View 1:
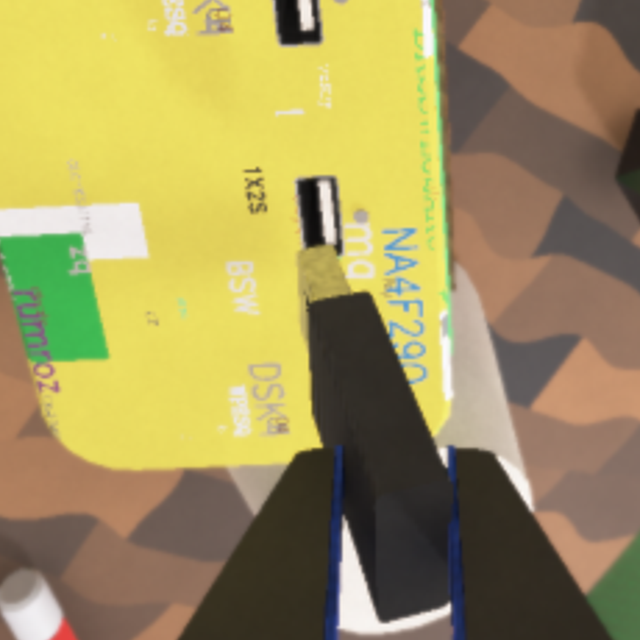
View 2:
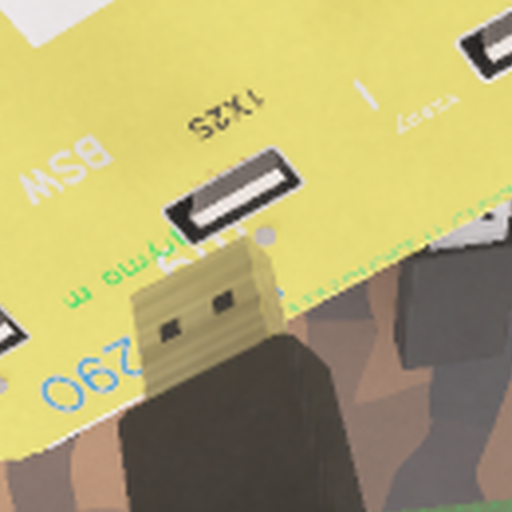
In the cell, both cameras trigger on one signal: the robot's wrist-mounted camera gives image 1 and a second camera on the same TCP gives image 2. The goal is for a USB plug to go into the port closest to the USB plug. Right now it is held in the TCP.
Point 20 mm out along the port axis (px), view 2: (228, 344)
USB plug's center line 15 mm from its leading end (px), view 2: (228, 422)
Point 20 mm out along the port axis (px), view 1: (310, 329)
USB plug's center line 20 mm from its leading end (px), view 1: (358, 401)
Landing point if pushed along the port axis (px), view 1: (320, 236)
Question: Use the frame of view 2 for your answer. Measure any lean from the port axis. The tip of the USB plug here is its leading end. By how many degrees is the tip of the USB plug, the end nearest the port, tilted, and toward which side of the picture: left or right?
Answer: 11° to the left
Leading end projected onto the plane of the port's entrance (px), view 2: (203, 210)
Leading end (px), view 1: (316, 286)
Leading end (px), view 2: (199, 275)
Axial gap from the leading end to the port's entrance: 9.4 mm
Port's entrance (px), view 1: (320, 217)
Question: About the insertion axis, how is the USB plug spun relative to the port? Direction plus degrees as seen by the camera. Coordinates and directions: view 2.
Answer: CW 3°
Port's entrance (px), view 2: (232, 196)
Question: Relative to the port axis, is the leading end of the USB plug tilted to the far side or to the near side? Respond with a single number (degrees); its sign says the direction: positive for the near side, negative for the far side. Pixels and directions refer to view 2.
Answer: 12
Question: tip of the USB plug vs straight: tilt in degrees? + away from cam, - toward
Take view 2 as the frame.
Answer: -12°
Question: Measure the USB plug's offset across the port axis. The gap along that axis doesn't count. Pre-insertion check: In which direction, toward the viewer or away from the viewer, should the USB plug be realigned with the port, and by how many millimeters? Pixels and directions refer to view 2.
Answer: Toward the viewer, 1.6 mm
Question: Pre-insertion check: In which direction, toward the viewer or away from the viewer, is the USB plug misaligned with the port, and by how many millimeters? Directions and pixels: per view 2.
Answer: Away from the viewer, 1.6 mm
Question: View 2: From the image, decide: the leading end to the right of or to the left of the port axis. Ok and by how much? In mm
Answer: 2.6 mm left
